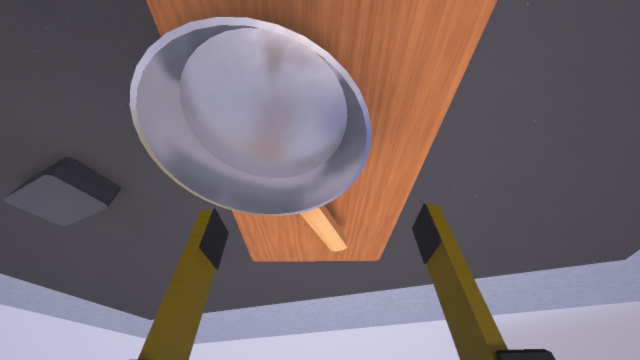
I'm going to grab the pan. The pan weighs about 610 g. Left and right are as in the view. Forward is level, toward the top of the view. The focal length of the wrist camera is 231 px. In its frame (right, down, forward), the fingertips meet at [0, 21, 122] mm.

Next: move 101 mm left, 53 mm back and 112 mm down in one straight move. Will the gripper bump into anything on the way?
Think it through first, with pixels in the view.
Path of the gripper's tip: [320, 218] to [219, 159]
Height above the table: 114 mm to 1 mm
After 99 mm, a finger hits the pan at [185, 184].
Answer: Yes.

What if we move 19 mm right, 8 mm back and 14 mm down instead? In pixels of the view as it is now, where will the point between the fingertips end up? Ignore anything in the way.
[351, 206]

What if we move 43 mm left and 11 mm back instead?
[243, 230]

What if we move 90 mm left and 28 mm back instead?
[173, 247]

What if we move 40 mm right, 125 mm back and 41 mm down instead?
[357, 255]
